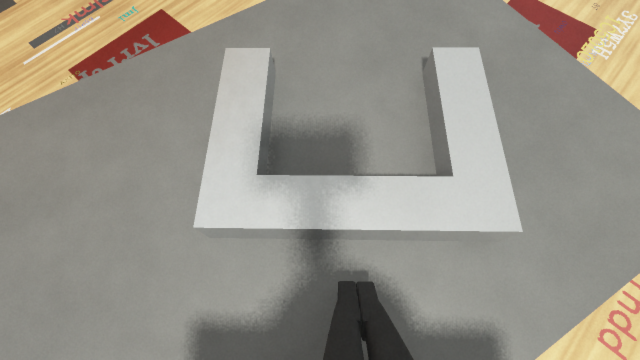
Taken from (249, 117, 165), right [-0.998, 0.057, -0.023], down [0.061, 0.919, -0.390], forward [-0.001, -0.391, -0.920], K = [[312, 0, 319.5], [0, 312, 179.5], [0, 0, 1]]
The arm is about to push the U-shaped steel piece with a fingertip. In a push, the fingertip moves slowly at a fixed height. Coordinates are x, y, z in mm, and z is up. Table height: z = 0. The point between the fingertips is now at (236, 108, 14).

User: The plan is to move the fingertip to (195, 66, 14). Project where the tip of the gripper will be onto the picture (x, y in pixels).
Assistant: (426, 196)

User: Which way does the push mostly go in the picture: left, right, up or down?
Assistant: up

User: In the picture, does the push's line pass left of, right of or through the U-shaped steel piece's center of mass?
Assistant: Right of it

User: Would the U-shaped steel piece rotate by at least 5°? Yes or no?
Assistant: Yes
